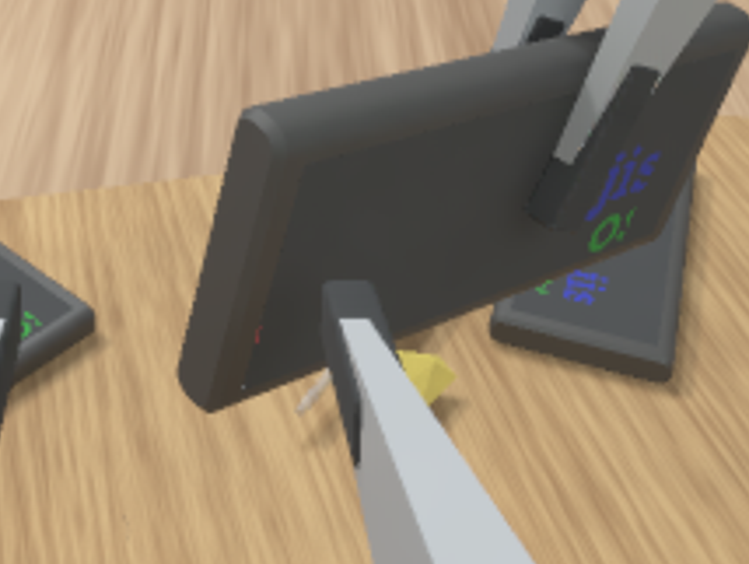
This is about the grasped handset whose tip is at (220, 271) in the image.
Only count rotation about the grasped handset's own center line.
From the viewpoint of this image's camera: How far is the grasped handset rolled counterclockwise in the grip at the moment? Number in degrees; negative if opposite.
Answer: -5

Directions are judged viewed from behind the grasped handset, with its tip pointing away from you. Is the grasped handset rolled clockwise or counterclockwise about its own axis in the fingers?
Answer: Counterclockwise
